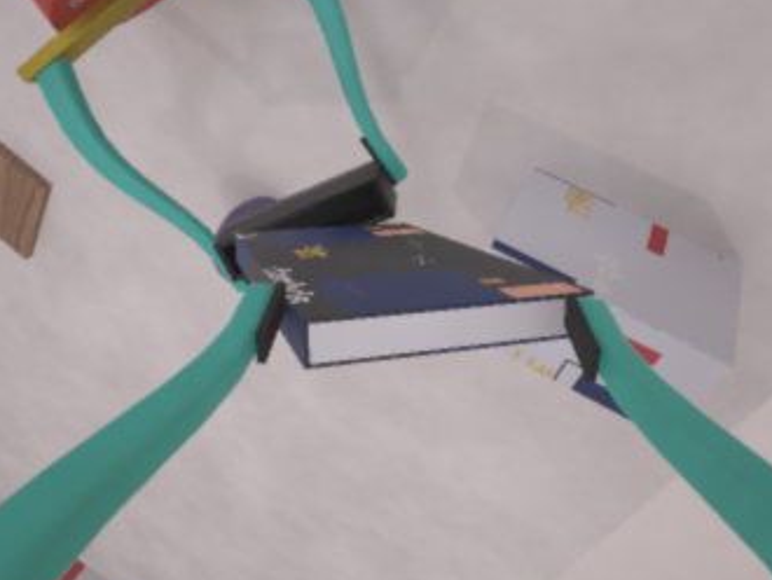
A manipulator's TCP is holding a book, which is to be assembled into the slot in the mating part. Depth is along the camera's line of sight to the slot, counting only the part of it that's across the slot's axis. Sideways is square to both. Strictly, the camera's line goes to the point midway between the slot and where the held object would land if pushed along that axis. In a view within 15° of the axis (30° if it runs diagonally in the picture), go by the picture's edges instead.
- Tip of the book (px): (323, 240)
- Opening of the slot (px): (302, 232)
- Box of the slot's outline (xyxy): [221, 186, 386, 276]
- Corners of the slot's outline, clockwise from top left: (221, 250), (373, 186), (386, 214), (235, 276)
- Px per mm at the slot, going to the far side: 2.5
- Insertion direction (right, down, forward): [0.06, -0.35, 0.93]
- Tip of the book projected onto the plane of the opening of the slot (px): (327, 228)
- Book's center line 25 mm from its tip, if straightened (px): (313, 269)
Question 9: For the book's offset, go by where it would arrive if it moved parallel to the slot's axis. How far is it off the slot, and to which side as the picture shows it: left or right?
8.0 mm to the right
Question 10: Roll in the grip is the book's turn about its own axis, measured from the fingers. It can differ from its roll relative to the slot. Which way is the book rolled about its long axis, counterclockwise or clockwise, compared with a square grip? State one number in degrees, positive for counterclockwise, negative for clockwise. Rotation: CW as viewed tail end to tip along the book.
3
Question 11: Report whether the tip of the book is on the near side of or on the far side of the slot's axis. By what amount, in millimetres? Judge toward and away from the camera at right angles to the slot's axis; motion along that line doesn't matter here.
5.1 mm to the near side
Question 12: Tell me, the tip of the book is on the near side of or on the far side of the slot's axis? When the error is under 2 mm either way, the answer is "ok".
Near side
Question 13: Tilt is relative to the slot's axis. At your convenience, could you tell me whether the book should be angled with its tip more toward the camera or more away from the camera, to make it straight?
Toward
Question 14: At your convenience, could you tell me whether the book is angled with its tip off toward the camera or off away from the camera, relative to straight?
Away
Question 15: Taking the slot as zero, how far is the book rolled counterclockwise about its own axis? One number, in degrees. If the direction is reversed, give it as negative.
-25
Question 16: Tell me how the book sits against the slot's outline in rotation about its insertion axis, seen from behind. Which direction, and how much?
Clockwise, 25 degrees
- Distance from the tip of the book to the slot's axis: 9.4 mm
